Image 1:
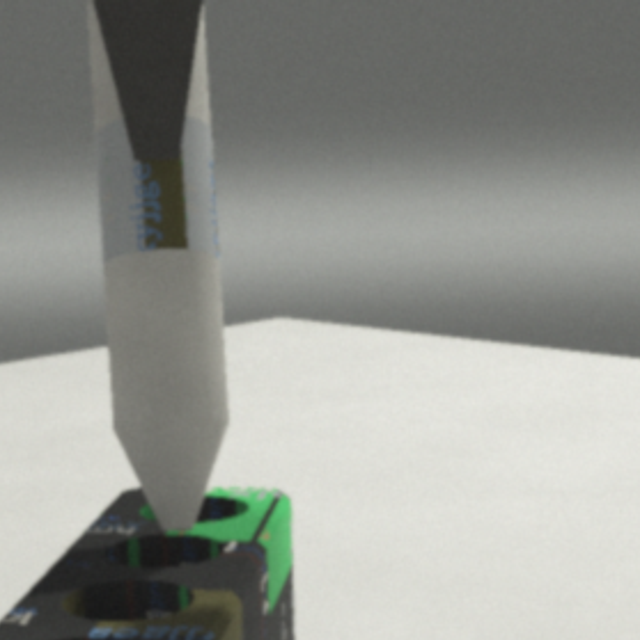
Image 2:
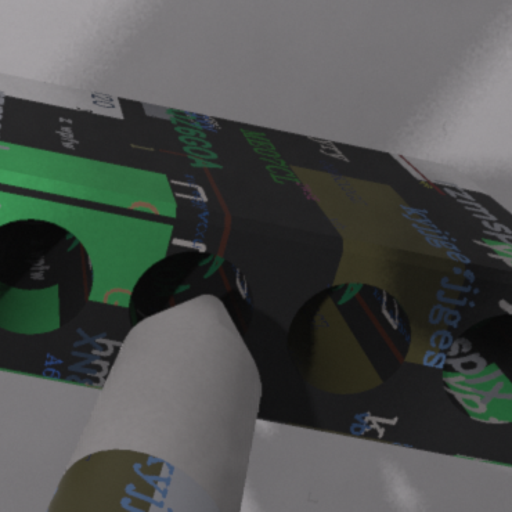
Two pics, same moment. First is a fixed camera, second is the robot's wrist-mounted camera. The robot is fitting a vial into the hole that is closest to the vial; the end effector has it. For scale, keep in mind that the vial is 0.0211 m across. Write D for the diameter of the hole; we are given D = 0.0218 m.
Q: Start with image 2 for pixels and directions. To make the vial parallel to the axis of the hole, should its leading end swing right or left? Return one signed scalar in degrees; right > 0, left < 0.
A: -19
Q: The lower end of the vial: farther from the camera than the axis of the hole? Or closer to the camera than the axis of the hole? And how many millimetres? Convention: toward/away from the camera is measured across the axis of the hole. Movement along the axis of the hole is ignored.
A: 2 mm closer
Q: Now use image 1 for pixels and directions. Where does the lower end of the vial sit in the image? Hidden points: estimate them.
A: [177, 530]
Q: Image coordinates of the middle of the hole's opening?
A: [165, 550]
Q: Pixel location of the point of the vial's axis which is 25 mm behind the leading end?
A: [169, 393]
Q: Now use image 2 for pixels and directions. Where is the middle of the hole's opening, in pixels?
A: [191, 308]
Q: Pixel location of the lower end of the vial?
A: [209, 308]
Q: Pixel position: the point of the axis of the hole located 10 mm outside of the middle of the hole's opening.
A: [201, 342]
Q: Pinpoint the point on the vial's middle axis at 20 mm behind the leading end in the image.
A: [186, 381]
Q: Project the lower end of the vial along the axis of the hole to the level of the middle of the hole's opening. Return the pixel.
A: [204, 295]
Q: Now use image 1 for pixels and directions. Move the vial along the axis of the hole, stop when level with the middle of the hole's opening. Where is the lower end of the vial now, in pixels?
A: [178, 552]
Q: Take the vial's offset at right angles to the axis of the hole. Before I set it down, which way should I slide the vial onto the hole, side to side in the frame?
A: Left
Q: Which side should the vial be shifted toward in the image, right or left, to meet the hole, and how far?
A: Left, 2 mm
